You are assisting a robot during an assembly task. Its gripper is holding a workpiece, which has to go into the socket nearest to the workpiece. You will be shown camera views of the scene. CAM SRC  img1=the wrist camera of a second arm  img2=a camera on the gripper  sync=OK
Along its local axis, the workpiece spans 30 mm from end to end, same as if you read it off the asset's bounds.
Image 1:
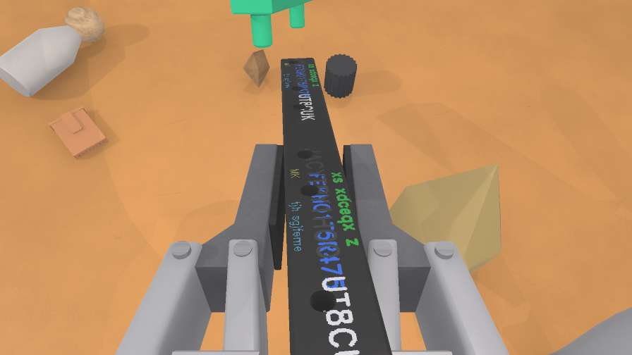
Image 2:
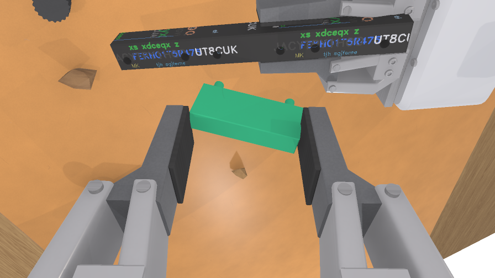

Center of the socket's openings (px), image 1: (301, 127)
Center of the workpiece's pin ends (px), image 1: (282, 35)
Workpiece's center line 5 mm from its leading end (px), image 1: (281, 17)
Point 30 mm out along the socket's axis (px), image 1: (298, 37)
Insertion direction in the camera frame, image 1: [0.01, 0.83, 0.55]
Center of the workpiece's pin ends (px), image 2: (254, 92)
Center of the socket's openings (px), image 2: (248, 52)
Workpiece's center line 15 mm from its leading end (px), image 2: (249, 111)
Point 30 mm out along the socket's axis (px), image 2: (243, 83)
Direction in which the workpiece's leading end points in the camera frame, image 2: [0.19, -0.70, 0.69]
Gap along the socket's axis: 32.0 mm
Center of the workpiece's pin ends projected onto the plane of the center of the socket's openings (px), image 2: (258, 59)
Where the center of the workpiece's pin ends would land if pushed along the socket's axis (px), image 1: (288, 135)

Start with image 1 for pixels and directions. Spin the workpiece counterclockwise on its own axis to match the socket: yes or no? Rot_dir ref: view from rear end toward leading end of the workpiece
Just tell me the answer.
Yes

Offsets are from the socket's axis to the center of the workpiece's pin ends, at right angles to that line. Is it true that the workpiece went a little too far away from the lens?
No

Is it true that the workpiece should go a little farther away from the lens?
Yes

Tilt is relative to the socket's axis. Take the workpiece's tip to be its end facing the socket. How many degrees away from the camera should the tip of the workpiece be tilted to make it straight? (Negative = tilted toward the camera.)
6°

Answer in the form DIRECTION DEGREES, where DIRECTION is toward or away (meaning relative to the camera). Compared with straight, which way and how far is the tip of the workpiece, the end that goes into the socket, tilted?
toward 6

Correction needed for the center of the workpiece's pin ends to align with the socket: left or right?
Right

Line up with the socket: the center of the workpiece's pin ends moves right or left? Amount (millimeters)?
Right, 4.6 mm

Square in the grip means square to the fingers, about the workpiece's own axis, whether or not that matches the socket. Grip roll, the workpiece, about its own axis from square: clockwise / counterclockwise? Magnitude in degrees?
Clockwise, 8°

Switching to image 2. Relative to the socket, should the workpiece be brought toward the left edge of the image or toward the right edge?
It should be brought toward the left edge.
